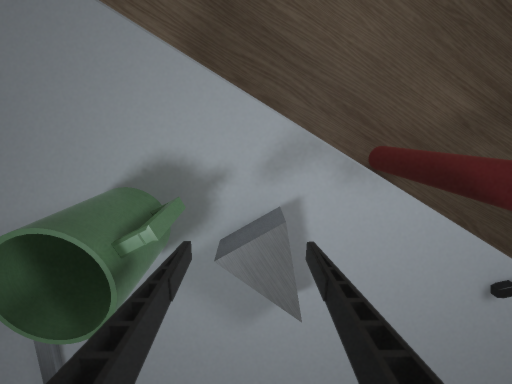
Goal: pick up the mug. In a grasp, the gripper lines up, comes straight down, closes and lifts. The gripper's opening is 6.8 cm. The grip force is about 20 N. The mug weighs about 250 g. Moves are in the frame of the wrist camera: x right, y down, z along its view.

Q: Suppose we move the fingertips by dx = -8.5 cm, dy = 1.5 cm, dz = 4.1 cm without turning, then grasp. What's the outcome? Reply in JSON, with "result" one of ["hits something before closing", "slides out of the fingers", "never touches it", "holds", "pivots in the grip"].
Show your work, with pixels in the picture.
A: Open fingertips: [94, 257] and [184, 257]
Their height above the table: 6.2 cm
Way in: clear.
The fingers overlap it by 3.9 cm from their tips.
Width at the pads: 0.3 cm
Once gripped, the pads press on it head-on.
Weight: about 250 g
Center of mass: [110, 242], 3.3 cm horizontally from the middle of where it's gripped
The pads can hold that.
Answer: {"result": "holds"}
